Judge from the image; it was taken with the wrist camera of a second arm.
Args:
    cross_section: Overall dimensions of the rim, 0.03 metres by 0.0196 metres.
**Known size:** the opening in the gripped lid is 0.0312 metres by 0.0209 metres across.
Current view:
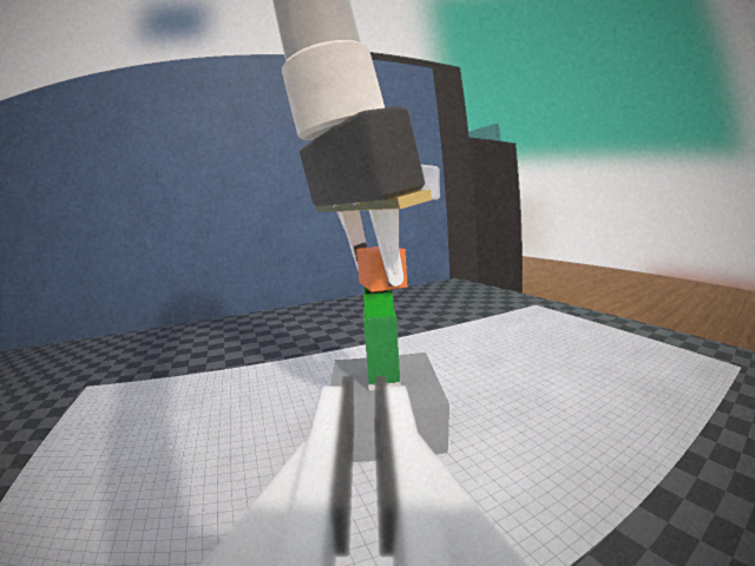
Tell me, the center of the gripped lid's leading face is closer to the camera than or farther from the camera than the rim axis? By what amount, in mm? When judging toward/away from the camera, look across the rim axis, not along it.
Can't tell exactly from this view: somewhere between 6 mm closer and 11 mm farther. I'd look again from closer, or from another side.
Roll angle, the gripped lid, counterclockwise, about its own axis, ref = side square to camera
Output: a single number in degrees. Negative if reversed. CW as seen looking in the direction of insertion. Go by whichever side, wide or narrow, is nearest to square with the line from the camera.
16
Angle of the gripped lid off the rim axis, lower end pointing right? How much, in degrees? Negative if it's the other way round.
0
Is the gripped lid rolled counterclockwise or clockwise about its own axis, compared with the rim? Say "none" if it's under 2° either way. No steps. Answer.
Counterclockwise
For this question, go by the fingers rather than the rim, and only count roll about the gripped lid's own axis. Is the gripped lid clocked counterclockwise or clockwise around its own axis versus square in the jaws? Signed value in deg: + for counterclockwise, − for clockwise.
-13
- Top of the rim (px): [377, 289]
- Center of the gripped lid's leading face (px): [382, 284]
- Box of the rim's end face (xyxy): [363, 284, 392, 294]
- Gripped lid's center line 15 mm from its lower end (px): [380, 264]
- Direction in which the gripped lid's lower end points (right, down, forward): [0.08, 0.98, 0.19]
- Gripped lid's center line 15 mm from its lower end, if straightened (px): [380, 264]
